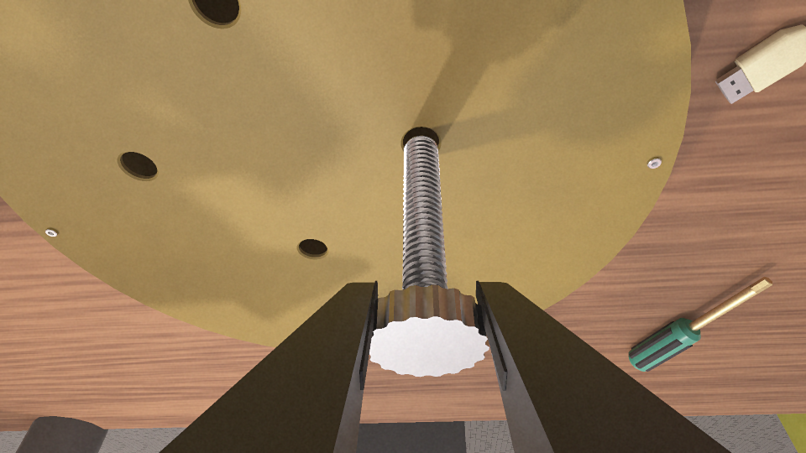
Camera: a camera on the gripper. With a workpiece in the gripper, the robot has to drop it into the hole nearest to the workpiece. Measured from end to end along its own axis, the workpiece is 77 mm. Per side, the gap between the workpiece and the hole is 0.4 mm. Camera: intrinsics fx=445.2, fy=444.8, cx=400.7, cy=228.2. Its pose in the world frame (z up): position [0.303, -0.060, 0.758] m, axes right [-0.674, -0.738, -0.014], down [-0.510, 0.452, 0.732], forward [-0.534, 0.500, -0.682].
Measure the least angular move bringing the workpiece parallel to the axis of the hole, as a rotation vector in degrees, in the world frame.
[0, 0, 0]
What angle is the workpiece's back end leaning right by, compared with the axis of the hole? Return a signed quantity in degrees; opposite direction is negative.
0
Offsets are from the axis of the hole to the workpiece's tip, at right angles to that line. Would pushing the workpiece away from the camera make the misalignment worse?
Yes
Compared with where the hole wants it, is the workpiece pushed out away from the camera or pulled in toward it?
Pushed out
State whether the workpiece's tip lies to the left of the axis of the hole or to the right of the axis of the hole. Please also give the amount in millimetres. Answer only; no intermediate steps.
0 mm
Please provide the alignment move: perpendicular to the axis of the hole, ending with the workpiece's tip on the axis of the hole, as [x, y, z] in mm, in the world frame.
[0.5, -0.5, 0.0]
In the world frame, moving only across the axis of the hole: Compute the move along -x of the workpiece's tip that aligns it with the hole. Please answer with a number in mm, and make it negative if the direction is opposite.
-1
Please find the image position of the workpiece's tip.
(421, 148)
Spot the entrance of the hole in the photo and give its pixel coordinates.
(421, 143)
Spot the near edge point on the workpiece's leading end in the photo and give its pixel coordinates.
(420, 134)
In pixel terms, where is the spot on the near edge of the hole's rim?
(420, 128)
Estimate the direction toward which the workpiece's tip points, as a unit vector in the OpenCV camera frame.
[0.01, -0.73, 0.68]
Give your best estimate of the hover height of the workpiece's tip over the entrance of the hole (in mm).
2
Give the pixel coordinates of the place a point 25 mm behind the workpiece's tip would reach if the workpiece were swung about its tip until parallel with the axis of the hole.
(422, 197)
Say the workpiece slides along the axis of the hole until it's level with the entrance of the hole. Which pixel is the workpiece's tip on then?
(420, 145)
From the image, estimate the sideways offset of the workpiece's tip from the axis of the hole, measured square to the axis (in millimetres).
1
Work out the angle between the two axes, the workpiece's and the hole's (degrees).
0
